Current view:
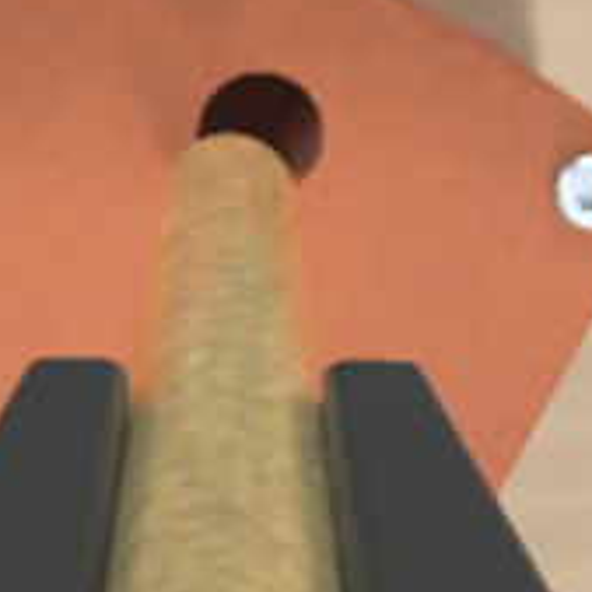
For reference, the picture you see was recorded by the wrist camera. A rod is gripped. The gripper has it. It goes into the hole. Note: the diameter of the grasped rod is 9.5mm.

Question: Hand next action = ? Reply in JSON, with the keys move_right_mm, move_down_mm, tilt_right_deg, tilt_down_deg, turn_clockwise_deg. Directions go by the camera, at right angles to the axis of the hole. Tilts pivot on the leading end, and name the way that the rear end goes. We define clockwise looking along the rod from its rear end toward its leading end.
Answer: {"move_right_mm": 2.7, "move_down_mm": -3.0, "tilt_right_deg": 2, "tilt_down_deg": -7, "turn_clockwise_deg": 0}
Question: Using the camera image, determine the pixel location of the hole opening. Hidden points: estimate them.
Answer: [260, 134]
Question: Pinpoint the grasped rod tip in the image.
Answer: [228, 199]
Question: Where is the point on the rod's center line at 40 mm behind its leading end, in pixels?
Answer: [223, 540]
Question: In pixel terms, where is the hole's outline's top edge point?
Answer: [260, 71]
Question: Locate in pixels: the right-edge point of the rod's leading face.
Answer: [295, 200]
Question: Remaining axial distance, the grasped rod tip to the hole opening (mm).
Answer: Hard to tell from nearly end-on: roughly 4 to 16 mm. A side view would help.
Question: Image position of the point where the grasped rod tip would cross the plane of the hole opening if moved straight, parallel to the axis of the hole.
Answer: [225, 173]
